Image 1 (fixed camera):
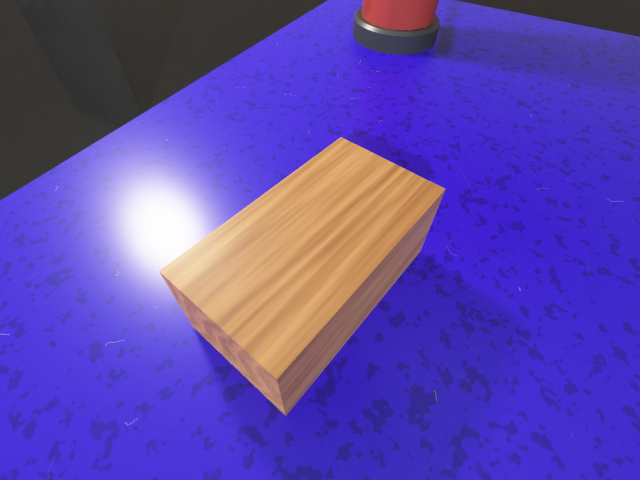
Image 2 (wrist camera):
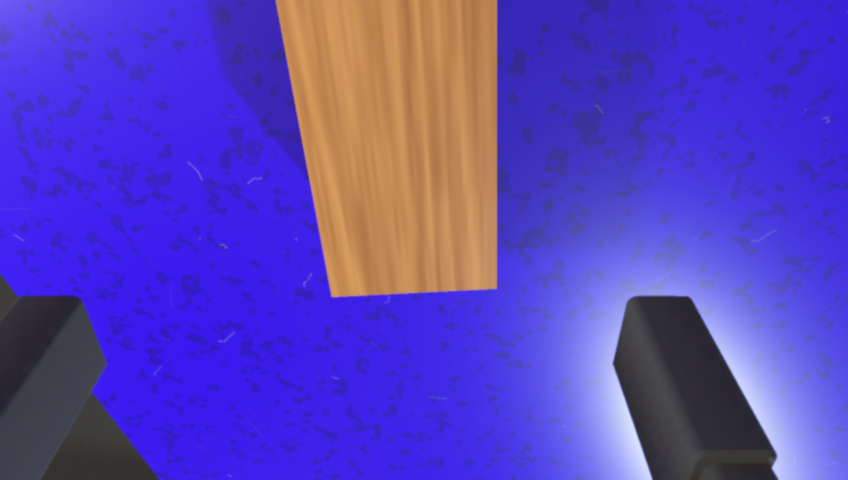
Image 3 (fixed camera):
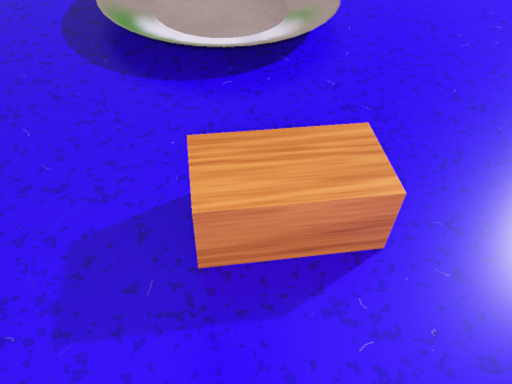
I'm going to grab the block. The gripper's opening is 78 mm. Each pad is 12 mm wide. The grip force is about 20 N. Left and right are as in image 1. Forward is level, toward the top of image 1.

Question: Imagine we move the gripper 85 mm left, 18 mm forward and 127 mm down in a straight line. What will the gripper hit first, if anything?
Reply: The block
